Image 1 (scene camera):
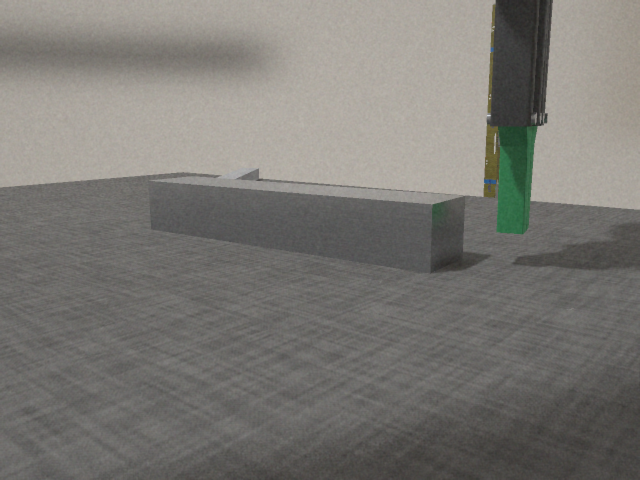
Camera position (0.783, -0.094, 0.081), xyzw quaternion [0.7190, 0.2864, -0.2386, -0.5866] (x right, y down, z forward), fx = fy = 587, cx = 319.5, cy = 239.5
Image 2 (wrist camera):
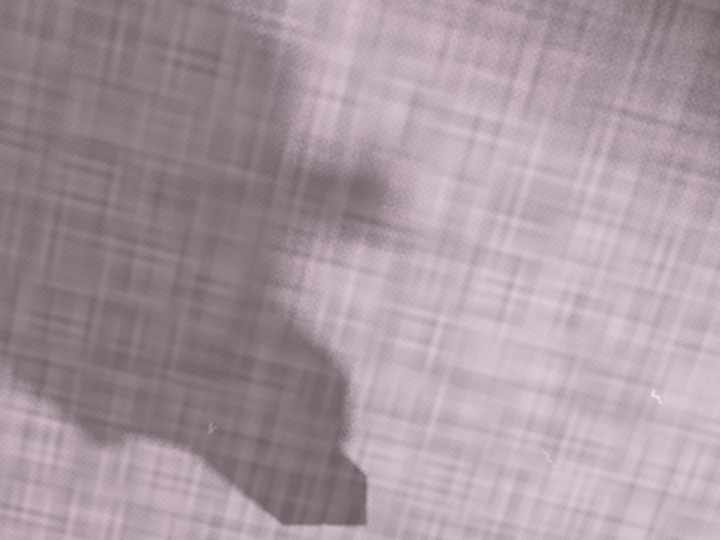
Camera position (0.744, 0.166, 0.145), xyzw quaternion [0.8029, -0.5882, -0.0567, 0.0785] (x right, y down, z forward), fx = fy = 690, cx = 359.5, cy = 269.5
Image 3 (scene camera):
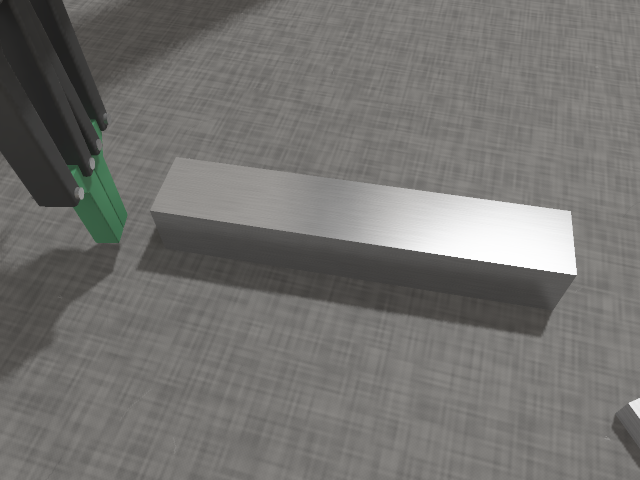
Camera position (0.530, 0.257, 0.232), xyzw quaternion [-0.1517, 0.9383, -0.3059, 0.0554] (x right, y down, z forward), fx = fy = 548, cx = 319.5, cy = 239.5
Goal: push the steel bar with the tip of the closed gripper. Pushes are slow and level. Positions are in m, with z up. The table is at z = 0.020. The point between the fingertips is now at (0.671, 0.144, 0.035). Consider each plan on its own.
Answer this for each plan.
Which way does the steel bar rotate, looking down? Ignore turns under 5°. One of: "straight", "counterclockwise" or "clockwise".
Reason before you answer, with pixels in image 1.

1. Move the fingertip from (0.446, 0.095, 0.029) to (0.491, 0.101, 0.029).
Center of mass: (286, 214)
Path: (142, 207) to (190, 213)
The line of the push goes through the center of mass.
That leaves almost no lever to turn it.
Answer: straight

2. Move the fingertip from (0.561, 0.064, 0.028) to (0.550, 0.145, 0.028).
Center of mass: (286, 214)
Path: (210, 238) to (315, 215)
Looking along the push, its line passes 0.009 m left of the center of mass.
Pushing on the left turns it clockwise.
Answer: clockwise

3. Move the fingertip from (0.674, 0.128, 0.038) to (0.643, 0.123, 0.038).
Center of mass: (286, 214)
Path: (504, 227) to (431, 220)
The line of the push goes through the center of mass.
That leaves almost no lever to turn it.
Answer: straight
